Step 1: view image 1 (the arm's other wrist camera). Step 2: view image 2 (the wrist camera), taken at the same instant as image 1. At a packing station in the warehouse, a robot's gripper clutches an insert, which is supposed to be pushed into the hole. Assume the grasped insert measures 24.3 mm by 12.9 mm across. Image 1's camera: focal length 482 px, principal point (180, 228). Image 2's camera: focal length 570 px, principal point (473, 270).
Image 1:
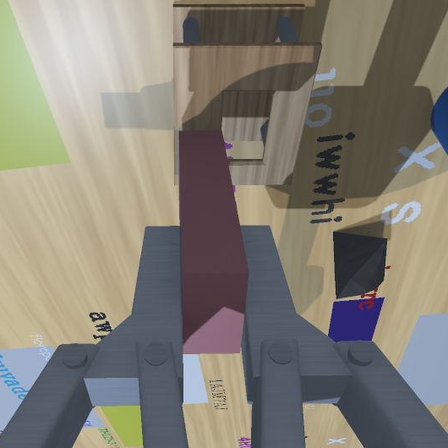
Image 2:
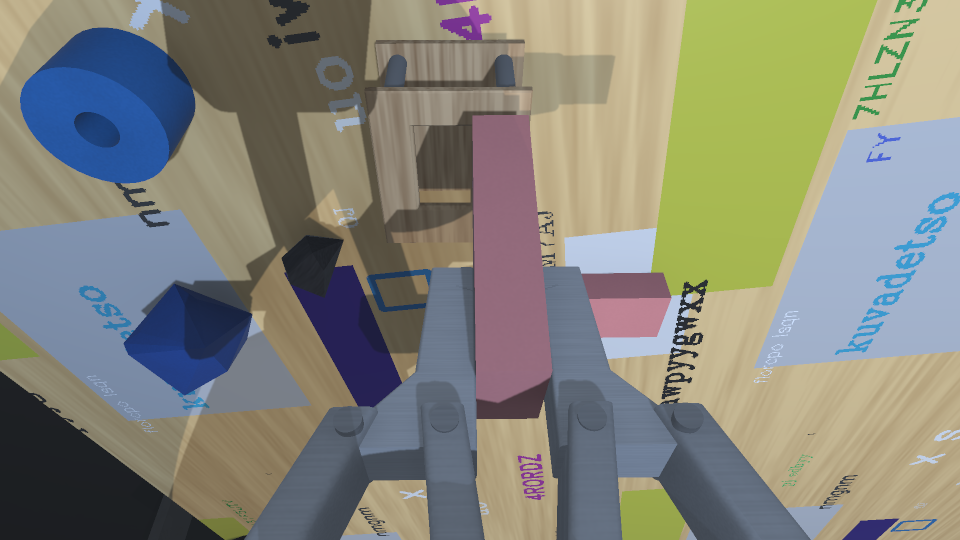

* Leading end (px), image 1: (199, 166)
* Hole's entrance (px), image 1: (245, 130)
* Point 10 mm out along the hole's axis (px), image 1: (248, 150)
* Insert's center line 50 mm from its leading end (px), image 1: (209, 274)
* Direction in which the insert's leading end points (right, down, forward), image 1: [-0.01, -0.60, 0.80]
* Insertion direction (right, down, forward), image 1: [-0.01, -0.73, 0.68]
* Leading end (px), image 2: (498, 153)
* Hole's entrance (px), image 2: (443, 170)
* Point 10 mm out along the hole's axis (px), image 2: (442, 194)
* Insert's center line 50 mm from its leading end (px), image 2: (507, 335)
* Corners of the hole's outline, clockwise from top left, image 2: (412, 128), (470, 128), (470, 207), (419, 207)
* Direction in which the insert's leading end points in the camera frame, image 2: [-0.01, -0.84, 0.55]
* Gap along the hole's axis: 6 mm
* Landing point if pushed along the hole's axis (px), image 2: (497, 140)
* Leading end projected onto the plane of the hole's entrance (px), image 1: (198, 154)
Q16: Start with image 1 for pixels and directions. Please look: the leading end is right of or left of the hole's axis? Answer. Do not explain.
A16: Left
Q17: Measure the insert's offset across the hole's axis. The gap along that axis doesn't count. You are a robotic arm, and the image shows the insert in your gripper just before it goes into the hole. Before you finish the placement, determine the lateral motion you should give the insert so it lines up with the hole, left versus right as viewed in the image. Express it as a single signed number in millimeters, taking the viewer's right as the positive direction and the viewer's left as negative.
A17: +15 mm
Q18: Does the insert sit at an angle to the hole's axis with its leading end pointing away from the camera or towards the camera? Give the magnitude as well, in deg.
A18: Away, 10 deg
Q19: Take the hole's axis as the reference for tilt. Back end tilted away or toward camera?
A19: toward
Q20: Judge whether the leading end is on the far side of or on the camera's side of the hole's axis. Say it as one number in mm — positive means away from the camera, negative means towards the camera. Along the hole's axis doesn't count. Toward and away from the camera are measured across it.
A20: 7
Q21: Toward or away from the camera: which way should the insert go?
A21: Toward the camera
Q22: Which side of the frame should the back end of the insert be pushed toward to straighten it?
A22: Left
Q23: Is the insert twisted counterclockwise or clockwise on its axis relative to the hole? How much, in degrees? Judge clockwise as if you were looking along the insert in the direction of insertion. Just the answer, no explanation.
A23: 0 deg
